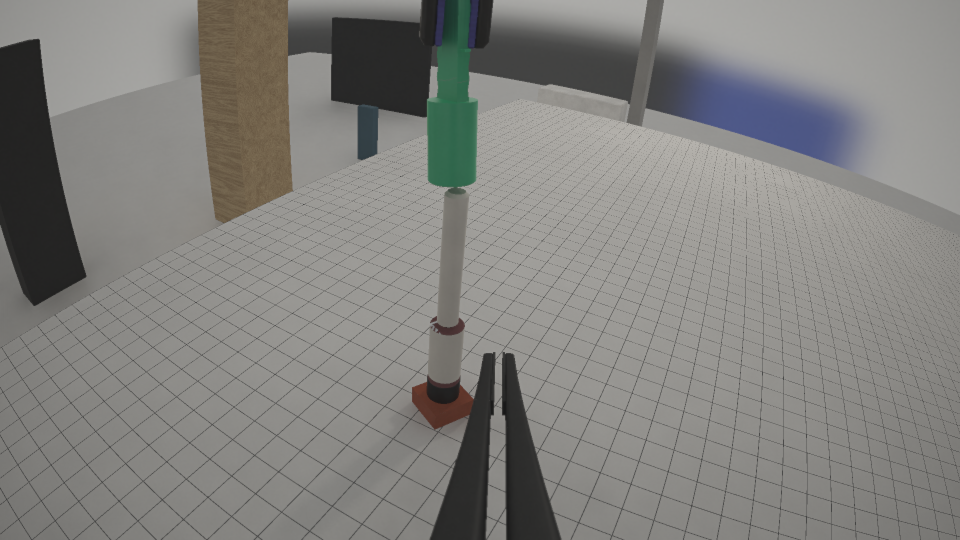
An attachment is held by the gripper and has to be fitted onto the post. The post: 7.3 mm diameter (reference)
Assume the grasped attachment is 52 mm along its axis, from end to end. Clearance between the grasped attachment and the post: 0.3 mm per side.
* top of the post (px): [457, 191]
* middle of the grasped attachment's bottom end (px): [452, 180]
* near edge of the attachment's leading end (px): [451, 187]
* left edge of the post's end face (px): [448, 190]
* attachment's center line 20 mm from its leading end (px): [452, 112]
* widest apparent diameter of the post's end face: 18 px
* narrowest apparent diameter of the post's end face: 7 px
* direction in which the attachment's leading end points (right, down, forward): [-0.02, 0.89, 0.45]
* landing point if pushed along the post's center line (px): [451, 188]
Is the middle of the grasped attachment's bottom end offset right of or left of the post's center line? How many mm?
1.7 mm left
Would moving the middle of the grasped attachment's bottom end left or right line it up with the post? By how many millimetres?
1.7 mm right
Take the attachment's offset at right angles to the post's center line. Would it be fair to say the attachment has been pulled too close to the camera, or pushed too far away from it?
pushed
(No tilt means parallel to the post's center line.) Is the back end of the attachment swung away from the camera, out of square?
Yes
